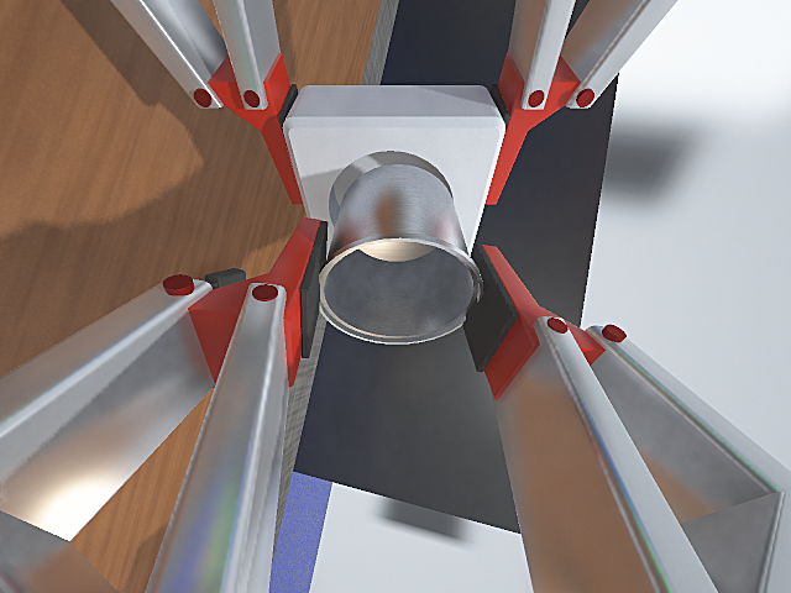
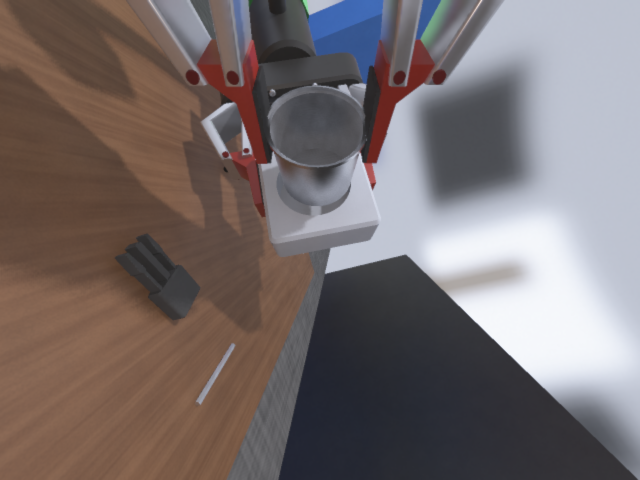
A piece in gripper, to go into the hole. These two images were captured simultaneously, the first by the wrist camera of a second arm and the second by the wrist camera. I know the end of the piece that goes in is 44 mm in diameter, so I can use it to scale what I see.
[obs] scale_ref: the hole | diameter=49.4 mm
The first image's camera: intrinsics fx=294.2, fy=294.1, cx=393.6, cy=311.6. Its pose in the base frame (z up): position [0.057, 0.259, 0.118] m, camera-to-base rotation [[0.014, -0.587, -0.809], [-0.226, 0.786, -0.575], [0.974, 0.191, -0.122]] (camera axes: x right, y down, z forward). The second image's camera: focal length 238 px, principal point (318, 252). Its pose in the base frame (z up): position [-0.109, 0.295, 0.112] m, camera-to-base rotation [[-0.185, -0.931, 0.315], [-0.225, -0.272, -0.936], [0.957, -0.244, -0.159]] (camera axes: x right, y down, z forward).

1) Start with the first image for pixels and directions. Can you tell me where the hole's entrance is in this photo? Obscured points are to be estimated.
(391, 214)
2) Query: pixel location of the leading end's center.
(397, 220)
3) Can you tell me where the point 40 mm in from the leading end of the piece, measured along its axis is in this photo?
(398, 301)
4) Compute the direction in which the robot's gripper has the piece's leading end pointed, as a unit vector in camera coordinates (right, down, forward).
[-0.01, -0.81, 0.59]
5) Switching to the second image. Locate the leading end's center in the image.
(316, 176)
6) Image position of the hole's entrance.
(313, 182)
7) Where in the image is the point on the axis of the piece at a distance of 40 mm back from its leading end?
(316, 124)
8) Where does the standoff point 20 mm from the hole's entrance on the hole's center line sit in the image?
(312, 161)
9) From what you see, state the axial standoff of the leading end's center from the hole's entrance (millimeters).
4.9 mm
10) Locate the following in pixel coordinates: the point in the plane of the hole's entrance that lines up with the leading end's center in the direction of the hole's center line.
(317, 180)
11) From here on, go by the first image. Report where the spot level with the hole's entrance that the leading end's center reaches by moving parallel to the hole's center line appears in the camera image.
(397, 212)
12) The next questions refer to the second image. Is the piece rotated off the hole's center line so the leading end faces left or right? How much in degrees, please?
0°
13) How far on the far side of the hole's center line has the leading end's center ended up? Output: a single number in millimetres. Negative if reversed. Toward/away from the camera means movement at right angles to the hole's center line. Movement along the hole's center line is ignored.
+1.1
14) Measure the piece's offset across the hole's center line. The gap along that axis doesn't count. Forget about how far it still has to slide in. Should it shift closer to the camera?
Yes
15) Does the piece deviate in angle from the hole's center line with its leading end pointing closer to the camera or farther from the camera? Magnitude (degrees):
0°
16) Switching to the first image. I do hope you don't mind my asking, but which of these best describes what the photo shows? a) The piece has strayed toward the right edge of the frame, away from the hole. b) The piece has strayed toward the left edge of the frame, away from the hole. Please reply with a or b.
a
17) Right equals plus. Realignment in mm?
-2.3 mm
